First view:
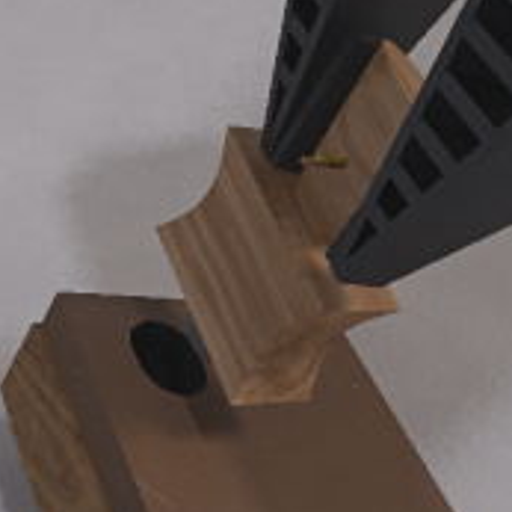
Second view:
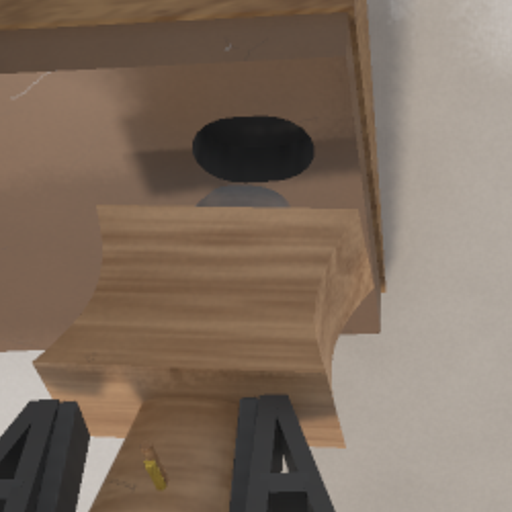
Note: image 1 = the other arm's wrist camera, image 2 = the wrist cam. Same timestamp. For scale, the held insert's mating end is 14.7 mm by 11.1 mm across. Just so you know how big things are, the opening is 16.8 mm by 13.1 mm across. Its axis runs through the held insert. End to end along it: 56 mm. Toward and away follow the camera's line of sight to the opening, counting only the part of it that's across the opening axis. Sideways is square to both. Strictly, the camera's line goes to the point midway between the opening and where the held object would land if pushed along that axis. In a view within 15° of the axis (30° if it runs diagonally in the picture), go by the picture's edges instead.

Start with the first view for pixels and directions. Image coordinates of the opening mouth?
(168, 357)
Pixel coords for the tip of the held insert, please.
(209, 335)
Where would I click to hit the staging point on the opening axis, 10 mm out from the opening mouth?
(195, 316)
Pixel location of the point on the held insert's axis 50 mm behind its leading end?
(390, 126)
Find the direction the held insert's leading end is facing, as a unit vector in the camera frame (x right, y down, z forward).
[-0.46, 0.59, 0.67]
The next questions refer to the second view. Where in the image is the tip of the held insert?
(248, 207)
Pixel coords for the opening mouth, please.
(253, 150)
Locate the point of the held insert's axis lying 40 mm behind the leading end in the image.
(173, 474)
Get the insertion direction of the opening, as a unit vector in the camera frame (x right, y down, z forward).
[-0.03, -0.71, 0.71]
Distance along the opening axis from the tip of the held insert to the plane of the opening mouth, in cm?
0.65 cm
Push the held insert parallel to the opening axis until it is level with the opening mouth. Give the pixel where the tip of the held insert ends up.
(252, 172)
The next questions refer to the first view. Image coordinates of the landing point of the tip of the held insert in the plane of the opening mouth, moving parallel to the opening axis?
(192, 361)
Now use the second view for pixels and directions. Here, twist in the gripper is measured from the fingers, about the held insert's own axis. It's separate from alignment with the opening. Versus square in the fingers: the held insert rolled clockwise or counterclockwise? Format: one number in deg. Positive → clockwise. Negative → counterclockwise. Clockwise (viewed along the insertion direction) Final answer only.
-6
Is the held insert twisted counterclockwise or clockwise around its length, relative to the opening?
Counterclockwise
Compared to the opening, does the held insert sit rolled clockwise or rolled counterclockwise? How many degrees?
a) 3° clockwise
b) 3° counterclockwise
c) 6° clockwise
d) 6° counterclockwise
b
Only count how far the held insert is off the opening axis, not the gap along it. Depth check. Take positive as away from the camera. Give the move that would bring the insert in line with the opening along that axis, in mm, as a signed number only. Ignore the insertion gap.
-4.6
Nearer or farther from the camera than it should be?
farther
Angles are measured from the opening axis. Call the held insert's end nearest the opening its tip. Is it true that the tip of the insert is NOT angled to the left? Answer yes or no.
yes
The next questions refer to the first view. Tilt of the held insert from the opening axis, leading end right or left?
Left
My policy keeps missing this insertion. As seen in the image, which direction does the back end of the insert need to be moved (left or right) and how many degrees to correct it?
Left, 5 degrees
